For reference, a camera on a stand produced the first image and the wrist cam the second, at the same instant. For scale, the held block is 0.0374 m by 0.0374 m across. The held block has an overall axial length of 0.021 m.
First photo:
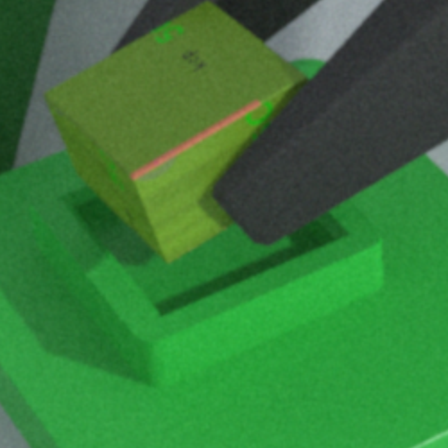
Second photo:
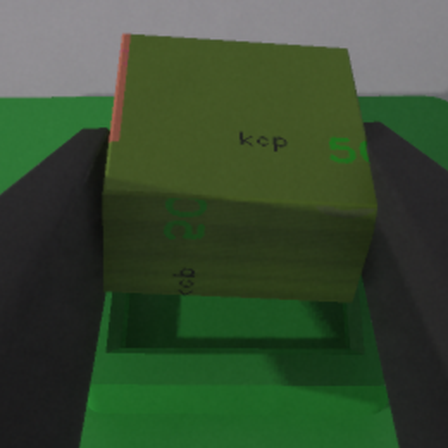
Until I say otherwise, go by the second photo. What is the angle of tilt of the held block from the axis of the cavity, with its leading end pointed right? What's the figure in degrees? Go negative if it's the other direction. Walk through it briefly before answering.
Leading end at (226, 210)
20 mm back along its center line: (238, 116)
If it were straight, that would be at (224, 131)
The difference has a component of 15.3 px right
At about 6.75 px/mm, that's 15.3 / 6.75 = 2.3 mm
Its back end leans asin(2.3 / 20) = 7° that way, so its leading end points left
So: -7

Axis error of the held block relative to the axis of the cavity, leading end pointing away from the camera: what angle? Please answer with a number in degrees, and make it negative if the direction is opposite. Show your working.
Leading end at (226, 210)
20 mm back along its center line: (238, 116)
If it were straight, that would be at (224, 131)
The difference has a component of 16.6 px farther from the camera
At about 5.12 px/mm, that's 16.6 / 5.12 = 3.2 mm
Its back end leans asin(3.2 / 20) = 9° that way, so its leading end points closer to the camera
So: -9

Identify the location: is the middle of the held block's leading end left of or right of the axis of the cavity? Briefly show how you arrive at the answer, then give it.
Leading end at (226, 210), cavity at (235, 245)
Gap along the axis ≈ 12.0 mm
Pushed straight in, it lands at (227, 249)
Its miss has a component of 7.9 px left
Scale that way ≈ 5.65 px/mm
Offset = 7.9 / 5.65 = 1.4 mm
So: left

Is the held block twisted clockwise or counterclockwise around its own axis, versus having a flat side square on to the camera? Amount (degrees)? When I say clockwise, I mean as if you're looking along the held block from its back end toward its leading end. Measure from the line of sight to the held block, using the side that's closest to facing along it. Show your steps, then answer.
Across its leading end, its midline runs from (116, 204) to (335, 215)
Square to the camera, that would run from (117, 195) to (335, 224)
So it's rolled about 6° counterclockwise
So: counterclockwise, 6°
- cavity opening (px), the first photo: (202, 215)
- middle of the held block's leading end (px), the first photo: (204, 170)
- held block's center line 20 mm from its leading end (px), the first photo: (173, 88)
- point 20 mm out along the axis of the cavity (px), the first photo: (192, 135)
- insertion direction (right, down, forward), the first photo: [0.02, 0.74, 0.67]
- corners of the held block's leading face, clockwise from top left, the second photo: (123, 132), (324, 144), (348, 301), (107, 291)
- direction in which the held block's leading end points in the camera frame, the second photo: [-0.09, 0.72, 0.69]
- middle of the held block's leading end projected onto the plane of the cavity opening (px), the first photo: (209, 217)
